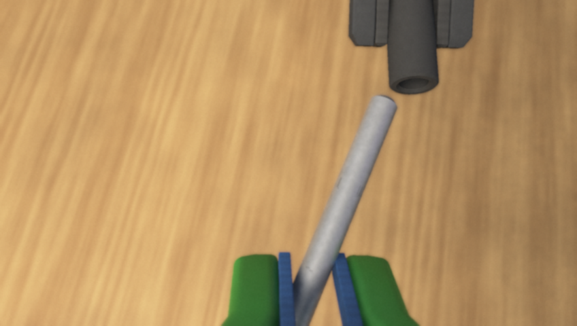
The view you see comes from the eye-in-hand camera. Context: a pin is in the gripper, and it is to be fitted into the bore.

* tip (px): (385, 99)
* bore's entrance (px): (413, 85)
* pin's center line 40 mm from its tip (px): (301, 303)
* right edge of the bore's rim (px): (428, 84)
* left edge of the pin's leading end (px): (376, 97)
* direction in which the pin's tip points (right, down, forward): [0.39, -0.87, 0.29]
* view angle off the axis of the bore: 66°
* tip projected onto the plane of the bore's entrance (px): (384, 83)
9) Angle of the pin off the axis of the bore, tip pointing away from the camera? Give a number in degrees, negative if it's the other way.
+6
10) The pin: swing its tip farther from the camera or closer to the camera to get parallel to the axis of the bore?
closer
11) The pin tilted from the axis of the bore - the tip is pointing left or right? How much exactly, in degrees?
right, 22°
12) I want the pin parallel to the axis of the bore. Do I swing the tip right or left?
left
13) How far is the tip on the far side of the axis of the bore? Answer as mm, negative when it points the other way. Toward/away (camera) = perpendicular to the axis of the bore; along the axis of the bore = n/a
-2.0
